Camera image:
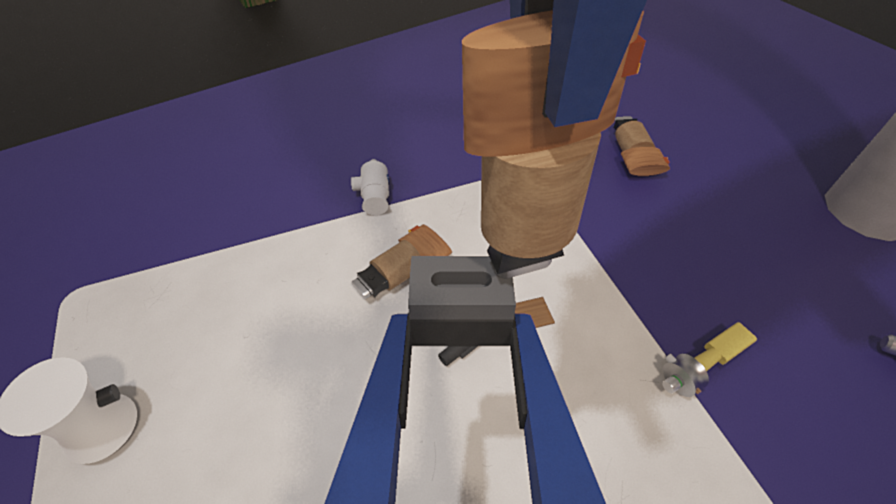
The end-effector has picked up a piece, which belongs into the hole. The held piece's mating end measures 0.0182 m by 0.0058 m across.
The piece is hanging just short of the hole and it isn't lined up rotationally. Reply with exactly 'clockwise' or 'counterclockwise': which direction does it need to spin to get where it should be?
clockwise

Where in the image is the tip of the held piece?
x=523, y=266

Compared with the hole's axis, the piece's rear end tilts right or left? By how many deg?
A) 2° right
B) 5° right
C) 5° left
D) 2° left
D

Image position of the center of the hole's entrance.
x=461, y=279

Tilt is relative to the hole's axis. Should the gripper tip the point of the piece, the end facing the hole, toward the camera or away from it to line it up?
Toward the camera

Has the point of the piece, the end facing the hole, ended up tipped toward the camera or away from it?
Away from it

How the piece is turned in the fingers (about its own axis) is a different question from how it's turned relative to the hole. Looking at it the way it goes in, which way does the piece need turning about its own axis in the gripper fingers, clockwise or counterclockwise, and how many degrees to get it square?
3° clockwise

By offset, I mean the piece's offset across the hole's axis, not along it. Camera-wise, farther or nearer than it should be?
Farther

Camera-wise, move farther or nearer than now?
Nearer

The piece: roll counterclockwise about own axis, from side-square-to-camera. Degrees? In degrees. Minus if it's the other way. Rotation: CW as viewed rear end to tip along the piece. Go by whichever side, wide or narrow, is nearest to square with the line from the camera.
29

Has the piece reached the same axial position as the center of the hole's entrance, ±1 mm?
yes

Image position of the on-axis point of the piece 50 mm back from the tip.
x=541, y=130

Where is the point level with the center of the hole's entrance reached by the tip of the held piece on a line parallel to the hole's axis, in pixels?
x=523, y=267

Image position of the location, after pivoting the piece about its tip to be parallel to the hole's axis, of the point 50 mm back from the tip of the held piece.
x=547, y=124

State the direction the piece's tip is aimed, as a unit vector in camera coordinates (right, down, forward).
[0.04, 0.64, 0.77]

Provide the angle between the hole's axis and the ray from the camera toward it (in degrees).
39°
